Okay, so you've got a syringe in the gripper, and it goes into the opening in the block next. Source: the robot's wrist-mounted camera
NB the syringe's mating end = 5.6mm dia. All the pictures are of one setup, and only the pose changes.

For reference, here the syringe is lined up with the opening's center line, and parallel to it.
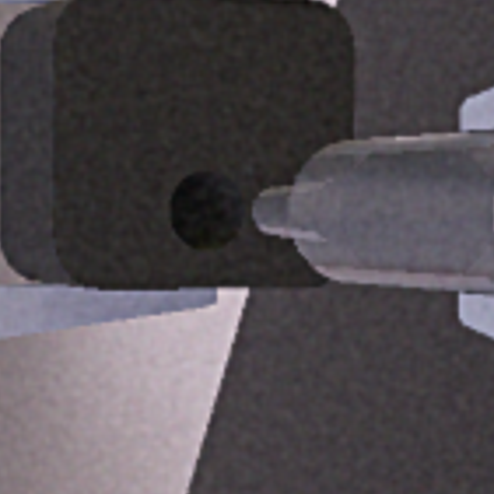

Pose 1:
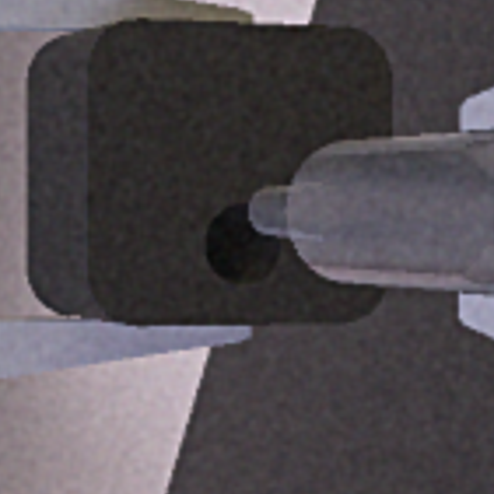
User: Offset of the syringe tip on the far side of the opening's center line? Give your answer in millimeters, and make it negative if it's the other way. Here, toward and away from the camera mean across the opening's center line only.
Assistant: -2.3

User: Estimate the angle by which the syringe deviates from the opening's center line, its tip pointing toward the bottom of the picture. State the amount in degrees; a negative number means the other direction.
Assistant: 0

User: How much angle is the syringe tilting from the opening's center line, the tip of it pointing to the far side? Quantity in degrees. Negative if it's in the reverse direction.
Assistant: 0

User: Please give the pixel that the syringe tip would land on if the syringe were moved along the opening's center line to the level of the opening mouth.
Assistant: (222, 210)

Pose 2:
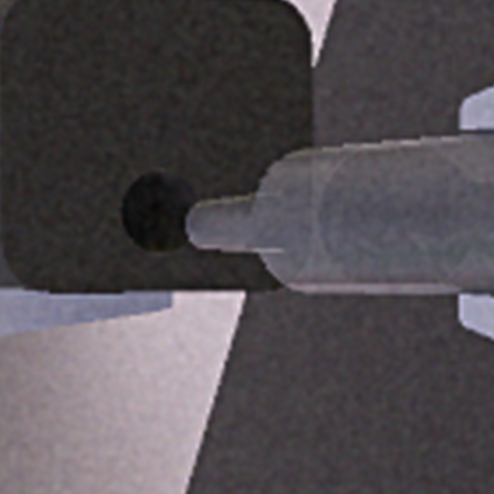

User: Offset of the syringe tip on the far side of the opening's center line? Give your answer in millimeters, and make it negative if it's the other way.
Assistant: -0.7

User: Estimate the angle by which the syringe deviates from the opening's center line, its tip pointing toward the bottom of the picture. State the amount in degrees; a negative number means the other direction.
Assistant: 2

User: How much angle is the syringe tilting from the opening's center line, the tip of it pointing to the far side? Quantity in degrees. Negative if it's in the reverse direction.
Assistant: -10

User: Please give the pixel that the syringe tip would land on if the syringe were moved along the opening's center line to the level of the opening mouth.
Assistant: (153, 223)

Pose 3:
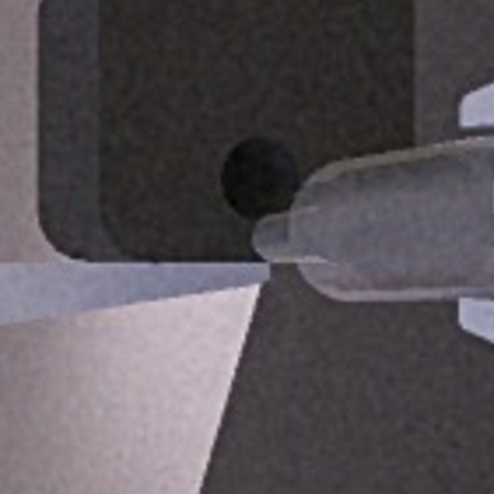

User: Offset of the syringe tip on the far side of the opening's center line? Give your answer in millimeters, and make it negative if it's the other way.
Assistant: -0.6

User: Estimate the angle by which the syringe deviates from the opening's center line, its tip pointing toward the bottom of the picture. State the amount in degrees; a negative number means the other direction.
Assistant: 2

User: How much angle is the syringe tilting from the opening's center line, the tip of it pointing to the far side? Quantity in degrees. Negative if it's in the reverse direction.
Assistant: 0

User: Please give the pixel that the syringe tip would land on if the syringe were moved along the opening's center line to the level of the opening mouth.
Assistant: (257, 238)

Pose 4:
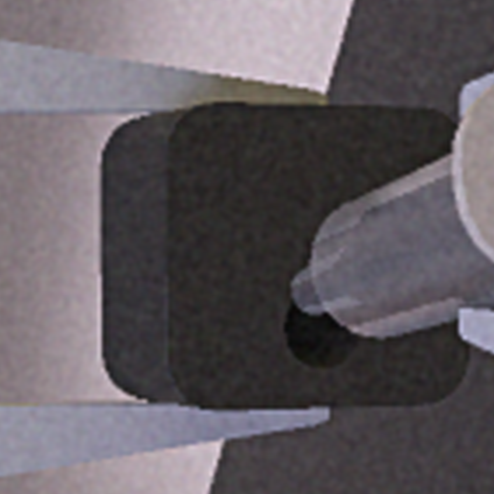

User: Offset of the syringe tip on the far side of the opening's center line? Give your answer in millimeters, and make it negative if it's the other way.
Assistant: -4.8

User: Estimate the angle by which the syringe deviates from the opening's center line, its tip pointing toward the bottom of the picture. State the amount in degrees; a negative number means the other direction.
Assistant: 7

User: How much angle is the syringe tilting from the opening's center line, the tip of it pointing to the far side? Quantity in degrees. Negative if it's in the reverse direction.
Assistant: 6

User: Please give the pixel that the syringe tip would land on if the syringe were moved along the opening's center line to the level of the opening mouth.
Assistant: (279, 289)

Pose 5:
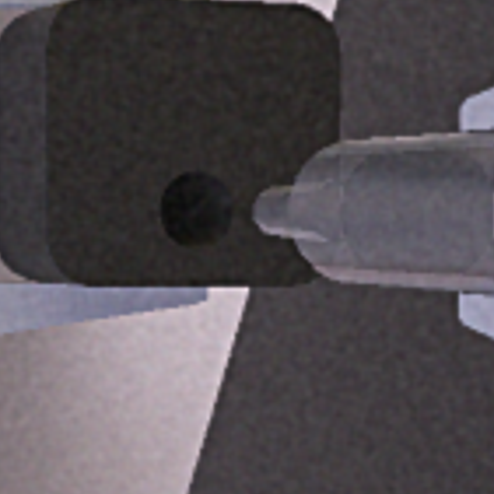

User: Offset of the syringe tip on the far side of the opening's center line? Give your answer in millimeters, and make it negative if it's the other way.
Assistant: -1.0

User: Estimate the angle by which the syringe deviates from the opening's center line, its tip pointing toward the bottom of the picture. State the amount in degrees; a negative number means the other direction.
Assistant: 0

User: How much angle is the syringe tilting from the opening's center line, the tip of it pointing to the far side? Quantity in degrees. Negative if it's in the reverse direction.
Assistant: 0

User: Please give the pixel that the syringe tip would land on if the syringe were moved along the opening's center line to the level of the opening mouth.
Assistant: (187, 210)

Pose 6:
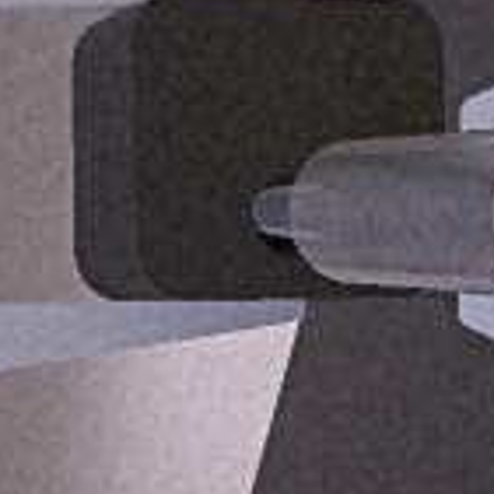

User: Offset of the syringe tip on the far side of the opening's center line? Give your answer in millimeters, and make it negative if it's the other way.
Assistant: -4.6

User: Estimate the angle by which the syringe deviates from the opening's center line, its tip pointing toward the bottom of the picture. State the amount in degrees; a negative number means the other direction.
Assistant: -3

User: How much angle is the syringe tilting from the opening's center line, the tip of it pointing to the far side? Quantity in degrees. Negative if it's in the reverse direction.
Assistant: 0

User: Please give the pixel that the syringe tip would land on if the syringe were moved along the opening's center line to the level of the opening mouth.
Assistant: (250, 214)

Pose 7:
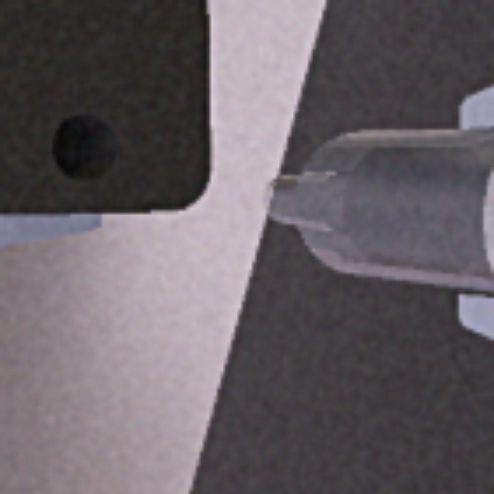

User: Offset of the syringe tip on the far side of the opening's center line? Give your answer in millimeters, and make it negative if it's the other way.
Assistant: 0.0

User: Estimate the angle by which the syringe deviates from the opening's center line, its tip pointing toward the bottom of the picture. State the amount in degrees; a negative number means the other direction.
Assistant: -1

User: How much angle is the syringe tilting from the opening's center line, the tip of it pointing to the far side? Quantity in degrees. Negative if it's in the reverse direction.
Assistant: 1

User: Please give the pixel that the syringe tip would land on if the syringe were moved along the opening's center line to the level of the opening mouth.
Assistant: (86, 198)
